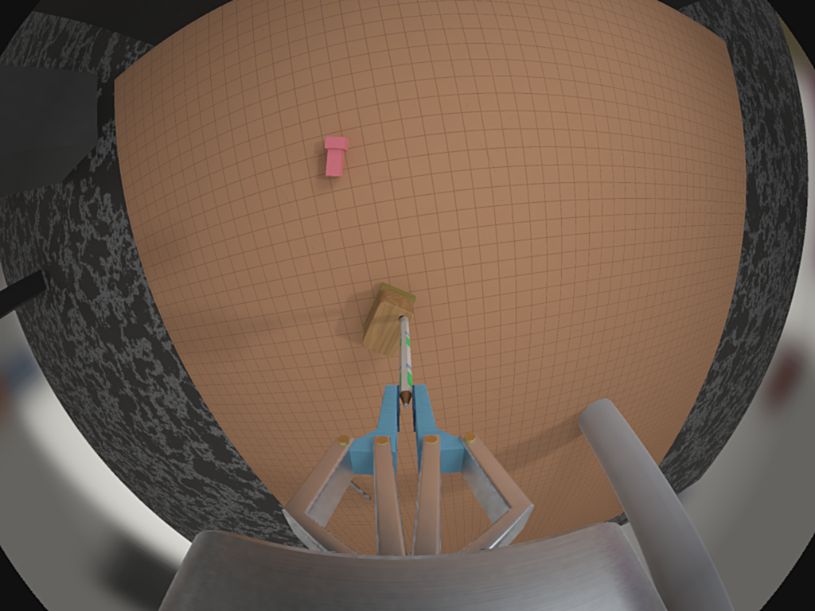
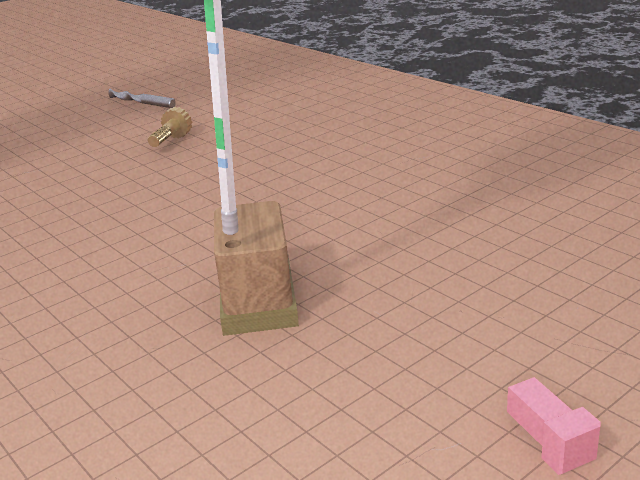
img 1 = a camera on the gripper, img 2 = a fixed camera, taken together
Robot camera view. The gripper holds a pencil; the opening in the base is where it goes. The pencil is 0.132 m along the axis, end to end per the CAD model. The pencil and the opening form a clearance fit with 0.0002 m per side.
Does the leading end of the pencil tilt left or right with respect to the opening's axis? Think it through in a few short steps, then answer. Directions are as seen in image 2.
Leading end at (230, 231)
50 mm back along its center line: (223, 138)
If it were straight, that would be at (216, 133)
The difference has a component of 5.8 px right
At about 2.27 px/mm, that's 5.8 / 2.27 = 2.6 mm
Its tail end leans asin(2.6 / 50) = 3° that way, so its leading end points left
Answer: Left

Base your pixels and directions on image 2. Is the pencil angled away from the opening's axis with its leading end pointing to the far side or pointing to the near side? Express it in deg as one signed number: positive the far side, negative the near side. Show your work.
If it were straight, the pencil would be seen about 63° from end-on
It's seen about 56° from end-on
Its tail end leans 63 - 56 = 7° to the near side, so its leading end points to the far side
Answer: 7

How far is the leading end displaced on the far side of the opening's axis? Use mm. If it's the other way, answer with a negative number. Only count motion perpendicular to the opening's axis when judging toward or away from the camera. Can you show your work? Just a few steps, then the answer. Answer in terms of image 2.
Image 2: leading end at (230, 231), opening at (233, 243)
Image 1: leading end at (404, 319), opening at (402, 319)
Let g be the gap along the axis, d the offset away from image 2's camera, and s the offset to the right in image 2
s ≈ -0.2 mm
In image 2 it looks 5.9 mm out along the axis: 0.88 g + 0.47 d = 5.9
In image 1 it looks 0.6 mm out along the axis: 0.45 g + 0.83 d - 0.33 s = 0.6
Solving: g = 9.0 mm, d = -4.2 mm
Answer: -4.2
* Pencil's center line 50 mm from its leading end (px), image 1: (404, 342)
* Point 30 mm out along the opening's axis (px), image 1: (402, 335)
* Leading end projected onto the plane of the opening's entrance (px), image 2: (233, 248)
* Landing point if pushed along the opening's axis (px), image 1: (404, 315)
